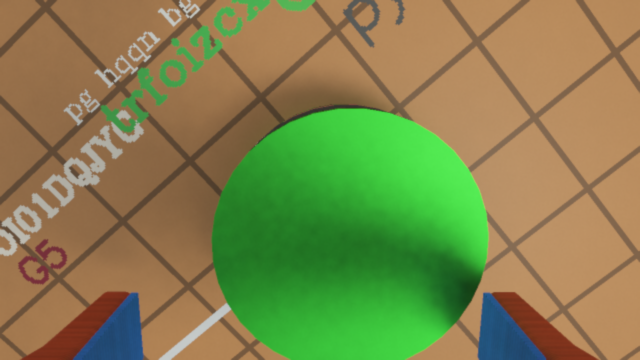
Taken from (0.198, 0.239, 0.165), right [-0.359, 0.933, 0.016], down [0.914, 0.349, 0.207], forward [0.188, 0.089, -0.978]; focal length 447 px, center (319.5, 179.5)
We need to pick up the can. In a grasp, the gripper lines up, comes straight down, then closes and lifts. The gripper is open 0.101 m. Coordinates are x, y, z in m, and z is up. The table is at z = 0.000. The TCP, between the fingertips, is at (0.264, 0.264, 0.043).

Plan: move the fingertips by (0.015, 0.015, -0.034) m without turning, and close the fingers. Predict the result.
It slips out as the fingers close.

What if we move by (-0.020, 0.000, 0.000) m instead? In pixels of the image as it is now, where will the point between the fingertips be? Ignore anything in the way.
(336, 266)
